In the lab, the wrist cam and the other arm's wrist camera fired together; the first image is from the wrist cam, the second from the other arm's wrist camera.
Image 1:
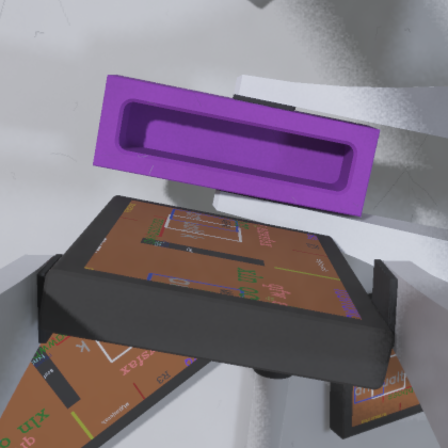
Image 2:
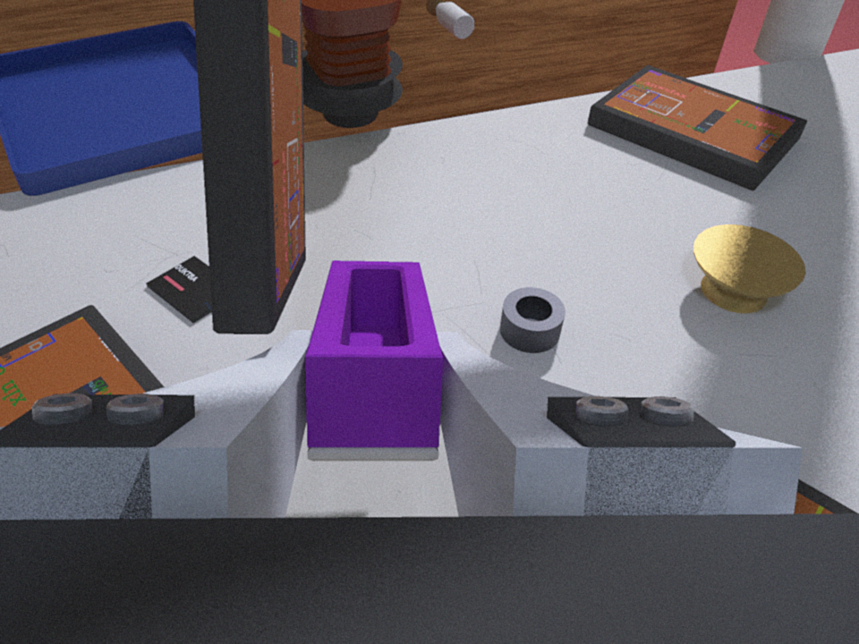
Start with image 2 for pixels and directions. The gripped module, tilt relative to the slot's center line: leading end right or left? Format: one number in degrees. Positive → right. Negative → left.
0
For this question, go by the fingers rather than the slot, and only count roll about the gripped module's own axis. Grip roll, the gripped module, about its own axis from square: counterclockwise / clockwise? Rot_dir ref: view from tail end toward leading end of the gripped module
clockwise
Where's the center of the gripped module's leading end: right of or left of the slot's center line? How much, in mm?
27 mm left
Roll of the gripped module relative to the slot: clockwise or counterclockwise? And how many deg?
0°
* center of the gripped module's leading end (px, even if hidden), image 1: (220, 235)
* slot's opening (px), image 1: (237, 147)
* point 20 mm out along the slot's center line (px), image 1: (238, 154)
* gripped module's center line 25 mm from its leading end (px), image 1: (220, 252)
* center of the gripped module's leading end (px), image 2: (267, 290)
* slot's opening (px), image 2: (375, 297)
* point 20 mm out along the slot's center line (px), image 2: (376, 218)
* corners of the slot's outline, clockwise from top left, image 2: (351, 265), (400, 266), (410, 344), (339, 344)
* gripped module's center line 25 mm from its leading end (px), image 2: (264, 189)
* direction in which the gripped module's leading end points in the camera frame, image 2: [-0.03, 0.95, 0.30]
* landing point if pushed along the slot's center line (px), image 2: (267, 296)
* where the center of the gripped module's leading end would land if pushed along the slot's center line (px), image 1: (220, 234)
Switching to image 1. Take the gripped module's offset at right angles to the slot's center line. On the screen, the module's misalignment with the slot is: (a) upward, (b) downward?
(b) downward
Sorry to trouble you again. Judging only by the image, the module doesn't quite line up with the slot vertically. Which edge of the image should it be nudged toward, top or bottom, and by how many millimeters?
Top, 26 mm
